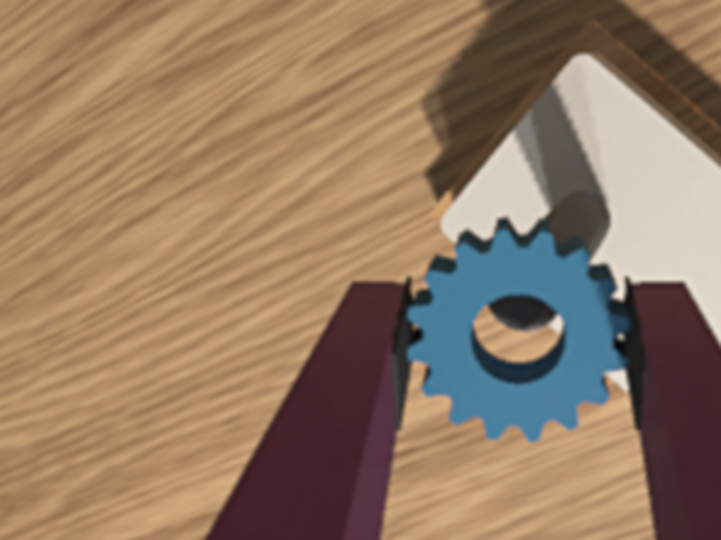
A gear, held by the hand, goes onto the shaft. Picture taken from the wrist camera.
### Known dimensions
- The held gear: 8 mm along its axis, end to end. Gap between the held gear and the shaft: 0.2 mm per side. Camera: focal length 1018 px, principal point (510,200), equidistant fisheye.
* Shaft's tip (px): (520,296)
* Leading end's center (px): (518,319)
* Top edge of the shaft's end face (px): (520,271)
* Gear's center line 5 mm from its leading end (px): (518,331)
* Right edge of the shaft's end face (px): (546,298)
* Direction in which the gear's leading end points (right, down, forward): [0.01, -0.17, 0.98]
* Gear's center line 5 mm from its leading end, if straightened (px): (509,330)
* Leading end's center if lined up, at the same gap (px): (510,310)
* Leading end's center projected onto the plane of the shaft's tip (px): (528,305)

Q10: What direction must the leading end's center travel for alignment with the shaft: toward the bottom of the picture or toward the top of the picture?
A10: Up

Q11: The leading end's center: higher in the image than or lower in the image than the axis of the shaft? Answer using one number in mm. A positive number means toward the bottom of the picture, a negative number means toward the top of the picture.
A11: 1.2

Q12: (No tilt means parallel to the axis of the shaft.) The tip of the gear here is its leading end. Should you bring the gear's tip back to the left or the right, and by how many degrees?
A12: The right, 12°

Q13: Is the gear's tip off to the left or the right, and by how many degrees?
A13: The left, 12°

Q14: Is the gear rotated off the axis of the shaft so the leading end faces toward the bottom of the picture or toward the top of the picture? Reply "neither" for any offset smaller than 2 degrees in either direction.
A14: neither

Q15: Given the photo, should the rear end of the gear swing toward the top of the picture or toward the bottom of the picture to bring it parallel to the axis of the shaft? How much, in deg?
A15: 0 degrees
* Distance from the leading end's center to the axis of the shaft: 1.6 mm
